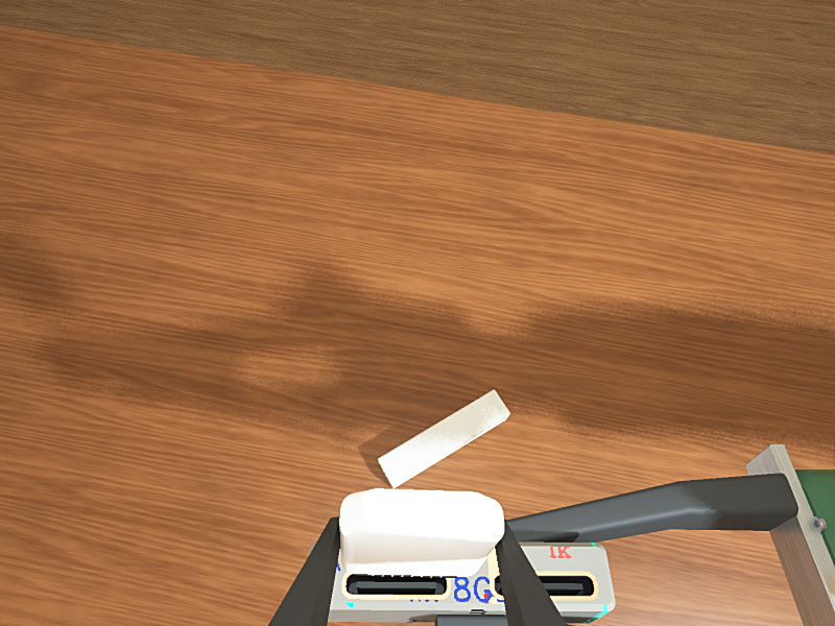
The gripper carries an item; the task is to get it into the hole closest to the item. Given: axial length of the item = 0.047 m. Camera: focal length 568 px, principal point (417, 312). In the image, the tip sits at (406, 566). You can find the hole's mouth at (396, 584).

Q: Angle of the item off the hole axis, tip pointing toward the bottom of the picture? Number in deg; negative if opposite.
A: +1

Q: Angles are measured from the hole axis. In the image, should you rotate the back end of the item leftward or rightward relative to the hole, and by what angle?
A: Leftward, 4°

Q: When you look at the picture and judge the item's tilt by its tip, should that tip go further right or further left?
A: The tip should go further right.
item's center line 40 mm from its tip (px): (422, 518)
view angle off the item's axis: 14°
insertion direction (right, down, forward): [-0.04, 0.60, 0.80]

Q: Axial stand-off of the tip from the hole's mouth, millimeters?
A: Can't tell exactly when looking along the axis: probably 8 to 28 mm. A side view would help.
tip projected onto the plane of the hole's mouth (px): (405, 584)
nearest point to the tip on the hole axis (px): (397, 565)
